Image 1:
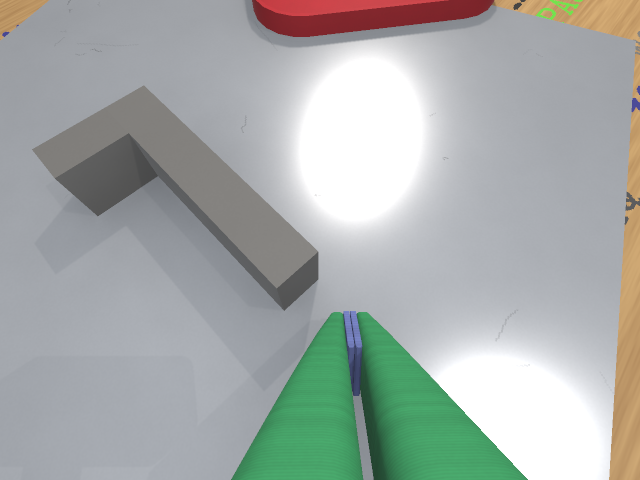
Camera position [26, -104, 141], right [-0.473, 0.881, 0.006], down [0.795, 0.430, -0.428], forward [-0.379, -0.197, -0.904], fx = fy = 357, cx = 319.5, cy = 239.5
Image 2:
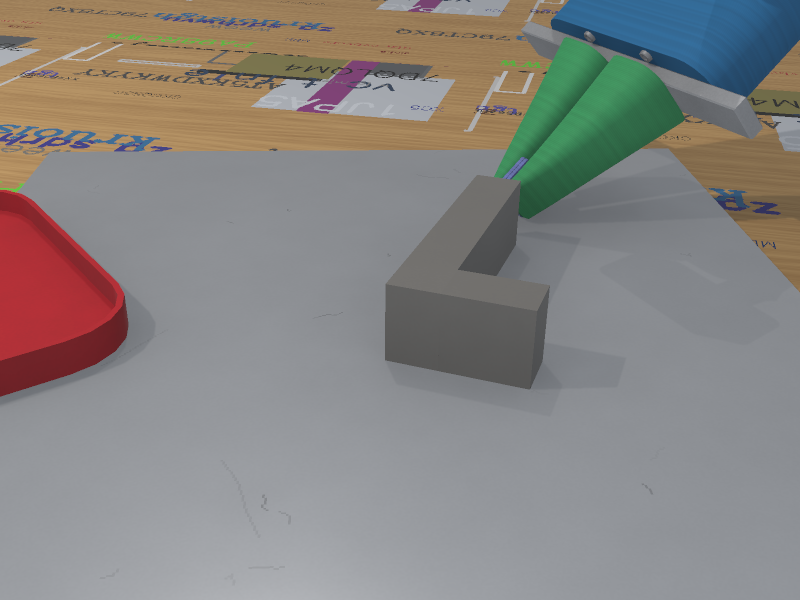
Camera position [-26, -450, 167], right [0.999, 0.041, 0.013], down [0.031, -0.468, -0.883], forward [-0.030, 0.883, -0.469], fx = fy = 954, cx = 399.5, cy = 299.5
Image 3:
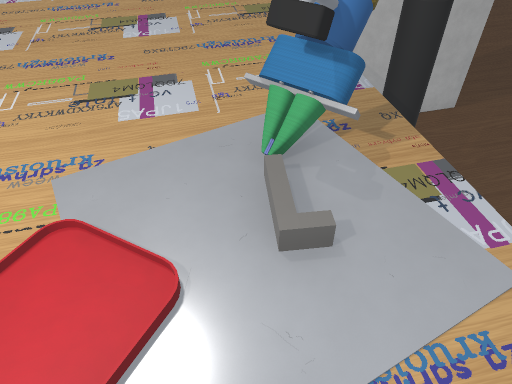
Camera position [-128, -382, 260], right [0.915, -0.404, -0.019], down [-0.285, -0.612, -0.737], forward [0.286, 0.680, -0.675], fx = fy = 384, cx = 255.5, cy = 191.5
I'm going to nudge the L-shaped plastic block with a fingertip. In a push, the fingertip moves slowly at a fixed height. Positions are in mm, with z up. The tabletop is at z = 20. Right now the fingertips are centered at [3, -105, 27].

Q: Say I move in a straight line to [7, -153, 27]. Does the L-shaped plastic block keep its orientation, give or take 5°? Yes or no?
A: No
